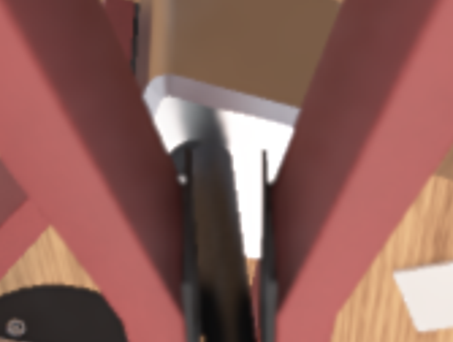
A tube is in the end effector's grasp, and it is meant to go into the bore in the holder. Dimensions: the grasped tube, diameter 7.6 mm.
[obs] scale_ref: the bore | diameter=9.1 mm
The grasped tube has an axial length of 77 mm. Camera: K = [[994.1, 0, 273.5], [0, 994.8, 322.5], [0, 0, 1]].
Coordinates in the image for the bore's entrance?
(197, 160)
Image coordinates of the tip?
(210, 161)
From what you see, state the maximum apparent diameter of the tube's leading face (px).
48 px
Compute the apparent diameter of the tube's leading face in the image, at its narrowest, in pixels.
34 px
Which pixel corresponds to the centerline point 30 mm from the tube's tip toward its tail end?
(226, 316)
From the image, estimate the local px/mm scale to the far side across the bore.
4.5
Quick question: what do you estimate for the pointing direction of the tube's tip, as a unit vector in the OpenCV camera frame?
[-0.12, -0.81, 0.57]
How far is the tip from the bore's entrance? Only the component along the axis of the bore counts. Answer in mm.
1.7 mm
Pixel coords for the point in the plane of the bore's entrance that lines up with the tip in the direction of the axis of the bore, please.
(209, 154)
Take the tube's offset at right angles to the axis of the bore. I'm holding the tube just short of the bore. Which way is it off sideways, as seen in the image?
Right.
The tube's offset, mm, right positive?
2.0 mm
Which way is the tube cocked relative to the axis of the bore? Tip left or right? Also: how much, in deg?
left, 4 degrees
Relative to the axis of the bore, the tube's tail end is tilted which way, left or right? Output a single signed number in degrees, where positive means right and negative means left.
4
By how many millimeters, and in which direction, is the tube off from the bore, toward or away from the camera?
1.4 mm toward the camera
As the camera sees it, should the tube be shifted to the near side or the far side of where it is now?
the far side
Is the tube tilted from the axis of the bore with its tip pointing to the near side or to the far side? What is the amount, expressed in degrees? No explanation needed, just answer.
0 degrees
